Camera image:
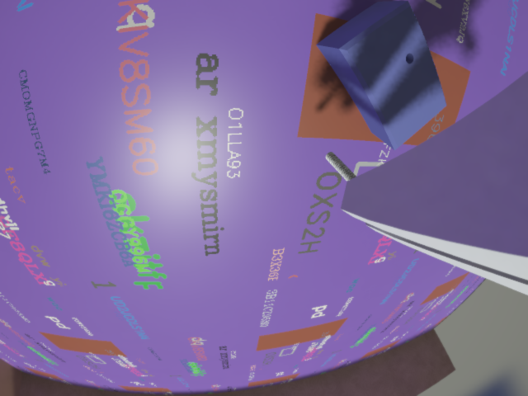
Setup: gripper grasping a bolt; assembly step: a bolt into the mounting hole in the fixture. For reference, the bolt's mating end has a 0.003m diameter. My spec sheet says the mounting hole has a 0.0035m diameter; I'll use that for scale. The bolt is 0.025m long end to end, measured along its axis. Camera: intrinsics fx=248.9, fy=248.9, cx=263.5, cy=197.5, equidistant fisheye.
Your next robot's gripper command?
Tilt the bolt's rear end 2 degrees toward the top of the picture and 10 degrees toward the viewer, pivoting on its tip. Move the bolt 39.6 mm toward the top of the picture and 11.6 mm away from the viewer. Then slide it straight in.
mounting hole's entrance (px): [409, 58]
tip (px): [329, 155]
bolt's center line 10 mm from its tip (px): [347, 174]
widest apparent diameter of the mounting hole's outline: 11 px
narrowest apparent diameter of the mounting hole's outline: 8 px
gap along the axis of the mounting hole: 1.3 mm
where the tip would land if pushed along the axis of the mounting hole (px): [327, 153]
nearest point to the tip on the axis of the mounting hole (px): [412, 59]
